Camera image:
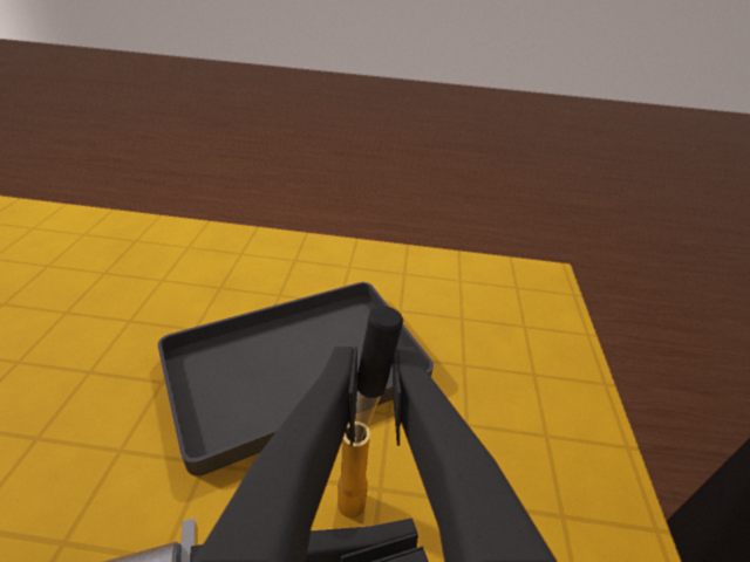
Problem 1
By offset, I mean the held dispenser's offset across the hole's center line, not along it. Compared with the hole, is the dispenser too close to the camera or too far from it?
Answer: Too close

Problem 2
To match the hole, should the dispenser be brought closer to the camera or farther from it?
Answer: Farther

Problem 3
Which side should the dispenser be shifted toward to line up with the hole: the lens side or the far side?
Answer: the far side

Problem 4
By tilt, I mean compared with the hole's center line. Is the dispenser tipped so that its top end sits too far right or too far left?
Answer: right

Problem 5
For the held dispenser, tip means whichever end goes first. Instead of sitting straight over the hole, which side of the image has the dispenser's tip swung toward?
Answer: Left
